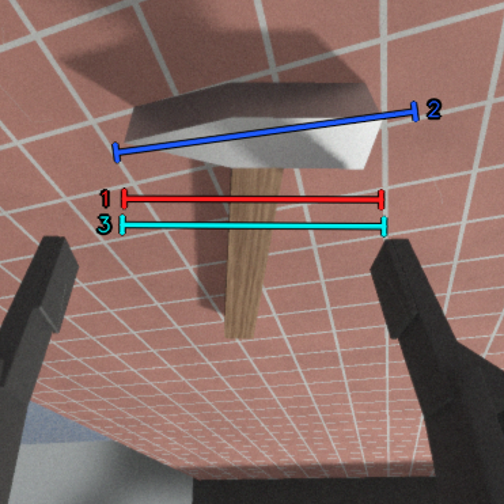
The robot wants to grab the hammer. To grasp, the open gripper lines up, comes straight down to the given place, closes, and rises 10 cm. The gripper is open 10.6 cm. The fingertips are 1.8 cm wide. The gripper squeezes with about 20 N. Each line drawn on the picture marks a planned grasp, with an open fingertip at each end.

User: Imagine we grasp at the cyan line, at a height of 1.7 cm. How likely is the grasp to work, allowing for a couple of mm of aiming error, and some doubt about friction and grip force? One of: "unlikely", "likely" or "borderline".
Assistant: unlikely
